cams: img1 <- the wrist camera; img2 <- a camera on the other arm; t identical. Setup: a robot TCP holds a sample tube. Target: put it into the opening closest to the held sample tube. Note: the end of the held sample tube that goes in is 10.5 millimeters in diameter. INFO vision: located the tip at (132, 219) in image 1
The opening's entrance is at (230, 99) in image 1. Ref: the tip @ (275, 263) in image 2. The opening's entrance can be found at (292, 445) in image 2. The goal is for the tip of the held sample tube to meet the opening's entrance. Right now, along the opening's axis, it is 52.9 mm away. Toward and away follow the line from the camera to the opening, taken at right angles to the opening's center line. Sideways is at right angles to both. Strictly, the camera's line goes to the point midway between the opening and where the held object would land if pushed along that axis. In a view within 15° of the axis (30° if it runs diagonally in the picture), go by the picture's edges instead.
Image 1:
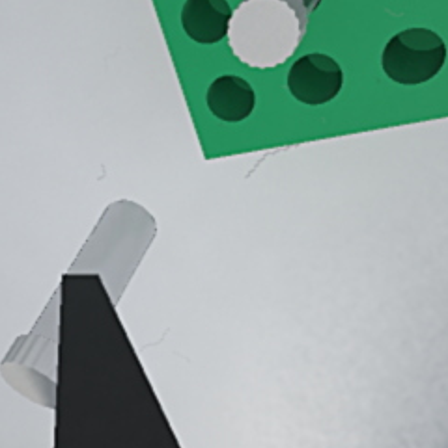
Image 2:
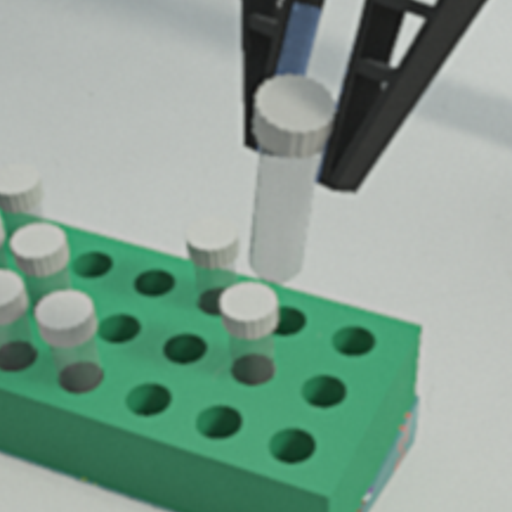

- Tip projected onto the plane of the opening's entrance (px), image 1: (223, 92)
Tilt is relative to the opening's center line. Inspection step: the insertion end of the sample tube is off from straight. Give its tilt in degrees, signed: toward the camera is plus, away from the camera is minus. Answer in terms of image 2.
-10°
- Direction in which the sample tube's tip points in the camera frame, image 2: [-0.11, 0.46, 0.88]
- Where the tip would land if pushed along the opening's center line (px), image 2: (283, 446)
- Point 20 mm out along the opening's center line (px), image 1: (200, 140)
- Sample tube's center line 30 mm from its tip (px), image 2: (290, 144)
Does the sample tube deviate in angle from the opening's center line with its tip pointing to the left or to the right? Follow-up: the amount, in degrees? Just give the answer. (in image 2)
Left, 7 degrees
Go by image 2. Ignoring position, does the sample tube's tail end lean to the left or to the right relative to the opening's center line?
Right
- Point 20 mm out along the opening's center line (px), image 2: (290, 384)
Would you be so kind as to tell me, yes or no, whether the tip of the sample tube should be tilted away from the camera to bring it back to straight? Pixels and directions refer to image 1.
Yes
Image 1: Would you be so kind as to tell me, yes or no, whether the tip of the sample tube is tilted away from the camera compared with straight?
No
